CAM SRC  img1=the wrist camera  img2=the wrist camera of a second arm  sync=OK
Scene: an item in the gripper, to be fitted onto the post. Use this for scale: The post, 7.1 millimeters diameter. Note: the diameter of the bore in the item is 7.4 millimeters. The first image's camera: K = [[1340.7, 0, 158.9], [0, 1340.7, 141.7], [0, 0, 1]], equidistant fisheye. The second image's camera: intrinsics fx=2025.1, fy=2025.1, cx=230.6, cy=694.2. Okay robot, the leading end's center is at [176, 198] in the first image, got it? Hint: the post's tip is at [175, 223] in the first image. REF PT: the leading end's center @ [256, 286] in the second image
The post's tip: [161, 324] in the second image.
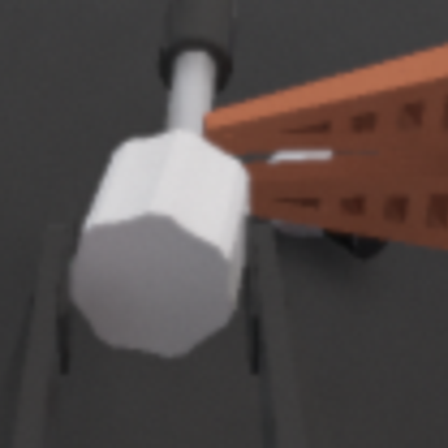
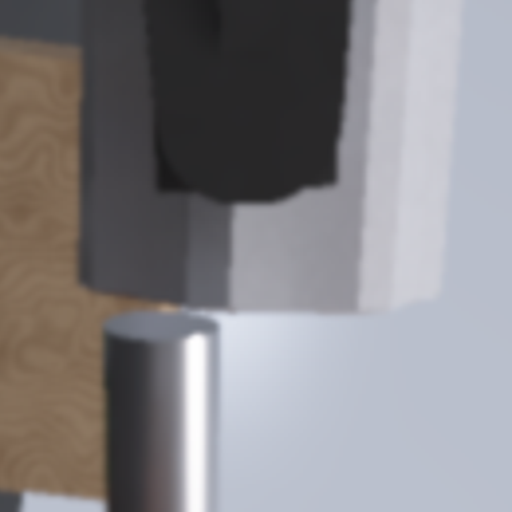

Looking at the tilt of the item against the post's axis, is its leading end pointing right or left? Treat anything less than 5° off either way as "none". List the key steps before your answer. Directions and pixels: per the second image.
Leading end at [256, 286]
10 mm back along its center line: [264, 112]
If it were straight, that would be at [259, 114]
The difference has a component of 5.1 px right
At about 17.27 px/mm, that's 5.1 / 17.27 = 0.3 mm
Its rear end leans asin(0.3 / 10) = 2° that way, so its leading end points left
Final answer: none
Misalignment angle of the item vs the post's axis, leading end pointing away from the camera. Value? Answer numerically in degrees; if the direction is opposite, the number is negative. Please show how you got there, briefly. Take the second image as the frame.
Leading end at [256, 286]
10 mm back along its center line: [264, 112]
If it were straight, that would be at [259, 114]
The difference has a component of 2.4 px farther from the camera
At about 2.78 px/mm, that's 2.4 / 2.78 = 0.9 mm
Its rear end leans asin(0.9 / 10) = 5° that way, so its leading end points closer to the camera
Final answer: -5
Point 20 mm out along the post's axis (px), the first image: [164, 305]
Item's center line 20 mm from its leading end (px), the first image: [153, 275]
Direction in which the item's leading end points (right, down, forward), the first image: [0.16, -0.45, 0.88]
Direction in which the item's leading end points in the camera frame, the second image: [-0.04, 0.94, 0.34]
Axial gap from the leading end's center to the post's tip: 2.4 mm
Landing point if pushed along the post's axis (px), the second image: [255, 325]
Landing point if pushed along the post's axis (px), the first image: [177, 190]
